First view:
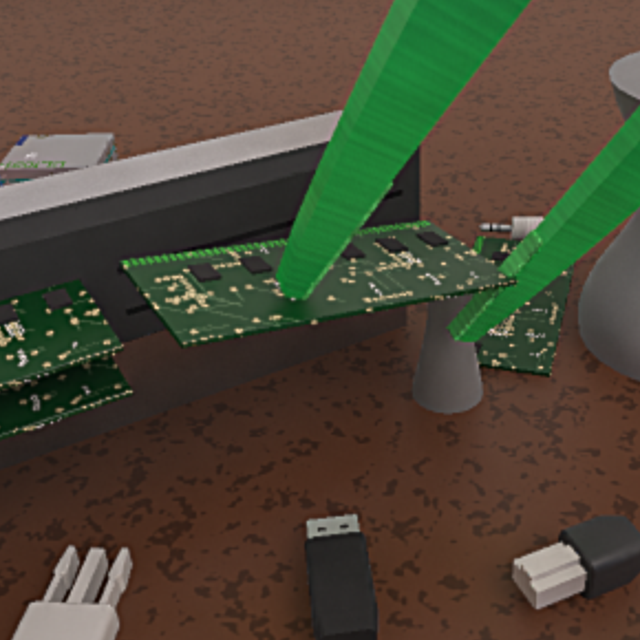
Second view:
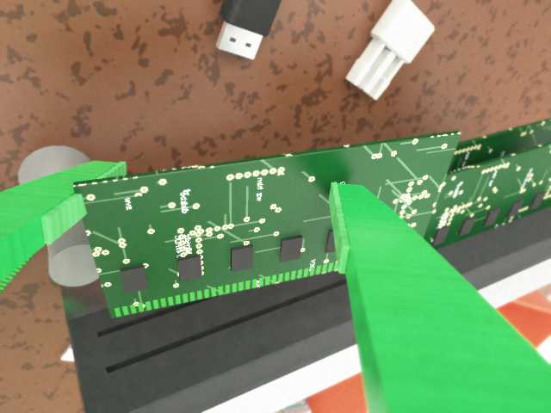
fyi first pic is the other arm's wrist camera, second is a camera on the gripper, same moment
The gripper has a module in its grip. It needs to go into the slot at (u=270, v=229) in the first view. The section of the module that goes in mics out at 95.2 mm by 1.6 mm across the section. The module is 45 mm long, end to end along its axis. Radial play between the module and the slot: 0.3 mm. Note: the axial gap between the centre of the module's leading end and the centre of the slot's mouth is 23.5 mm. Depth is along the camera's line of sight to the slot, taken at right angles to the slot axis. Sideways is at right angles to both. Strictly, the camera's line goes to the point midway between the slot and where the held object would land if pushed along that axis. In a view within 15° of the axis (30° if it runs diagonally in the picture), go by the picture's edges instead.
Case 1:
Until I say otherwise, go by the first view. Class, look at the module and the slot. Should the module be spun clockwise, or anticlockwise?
anticlockwise

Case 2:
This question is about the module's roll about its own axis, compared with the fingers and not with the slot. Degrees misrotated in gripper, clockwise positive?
-23°

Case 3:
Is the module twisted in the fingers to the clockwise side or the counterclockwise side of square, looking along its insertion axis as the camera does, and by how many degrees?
the counterclockwise side, 23 degrees

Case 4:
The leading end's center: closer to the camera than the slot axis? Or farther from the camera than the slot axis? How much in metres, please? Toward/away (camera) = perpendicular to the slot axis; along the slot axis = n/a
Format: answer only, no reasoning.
0.0090 m closer

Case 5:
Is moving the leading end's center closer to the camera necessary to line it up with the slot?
No
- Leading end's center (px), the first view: (288, 240)
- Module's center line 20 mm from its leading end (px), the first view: (321, 269)
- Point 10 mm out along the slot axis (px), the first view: (284, 241)
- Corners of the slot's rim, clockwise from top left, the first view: (123, 266), (397, 190), (397, 196), (124, 273)
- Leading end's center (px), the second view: (278, 281)
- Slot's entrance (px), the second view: (251, 316)
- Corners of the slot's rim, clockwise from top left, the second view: (112, 365), (360, 272), (364, 276), (113, 371)
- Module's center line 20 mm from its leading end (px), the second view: (282, 231)
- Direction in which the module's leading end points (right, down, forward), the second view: [-0.05, 0.77, 0.64]
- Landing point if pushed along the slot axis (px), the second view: (274, 328)
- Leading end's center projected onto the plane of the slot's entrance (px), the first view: (253, 210)
